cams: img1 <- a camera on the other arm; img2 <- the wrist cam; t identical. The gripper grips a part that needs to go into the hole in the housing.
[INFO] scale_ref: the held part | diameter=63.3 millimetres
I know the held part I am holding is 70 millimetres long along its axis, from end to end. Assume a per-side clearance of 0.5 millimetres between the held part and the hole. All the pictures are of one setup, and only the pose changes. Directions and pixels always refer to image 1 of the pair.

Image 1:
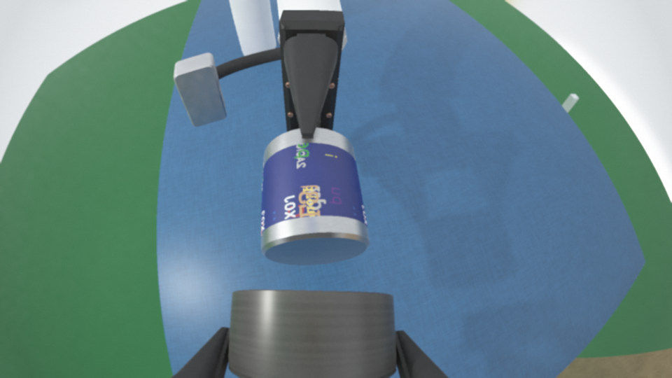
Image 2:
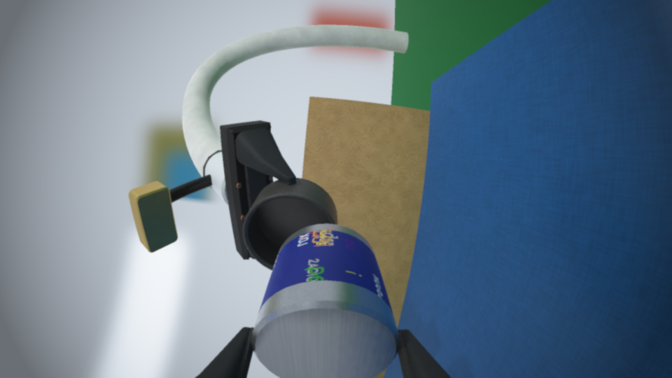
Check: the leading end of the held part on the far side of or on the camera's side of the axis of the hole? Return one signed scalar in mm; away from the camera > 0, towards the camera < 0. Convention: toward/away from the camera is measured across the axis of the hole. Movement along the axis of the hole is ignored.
27.3

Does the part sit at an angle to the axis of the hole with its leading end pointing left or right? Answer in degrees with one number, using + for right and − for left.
5
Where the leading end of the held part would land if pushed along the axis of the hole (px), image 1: (315, 303)
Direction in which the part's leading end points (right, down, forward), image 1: [0.10, 0.86, -0.50]

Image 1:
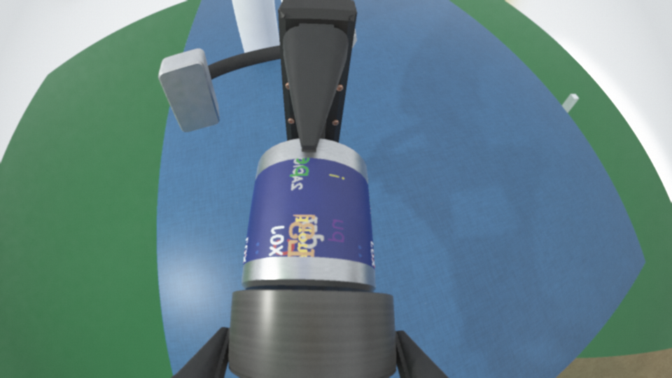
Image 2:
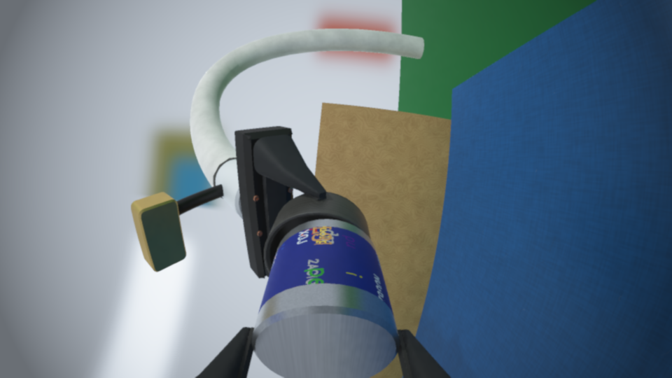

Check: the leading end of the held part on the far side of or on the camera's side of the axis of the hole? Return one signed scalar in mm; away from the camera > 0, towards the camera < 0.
5.4

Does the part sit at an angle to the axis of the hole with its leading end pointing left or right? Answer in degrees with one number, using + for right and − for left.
0
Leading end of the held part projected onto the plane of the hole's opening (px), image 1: (308, 300)
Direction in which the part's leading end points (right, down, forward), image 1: [0.01, 0.85, -0.53]

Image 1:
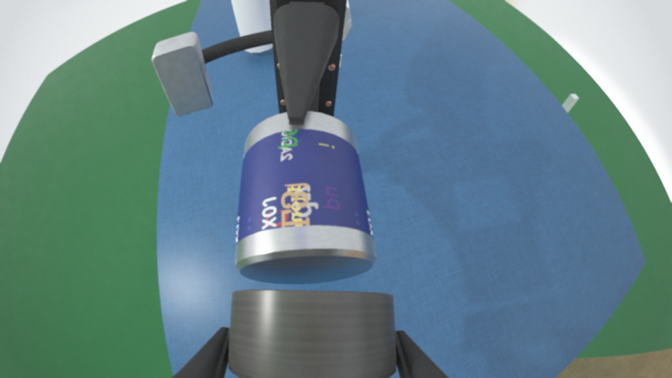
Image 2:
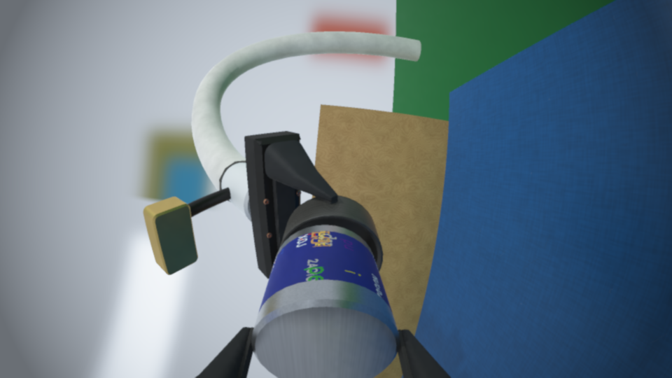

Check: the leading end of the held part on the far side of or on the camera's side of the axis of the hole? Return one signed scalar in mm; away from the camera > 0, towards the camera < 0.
-3.9

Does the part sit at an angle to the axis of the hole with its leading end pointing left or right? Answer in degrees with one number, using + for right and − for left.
5
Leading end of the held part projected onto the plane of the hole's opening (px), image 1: (306, 298)
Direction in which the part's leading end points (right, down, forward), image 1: [0.10, 0.85, -0.51]
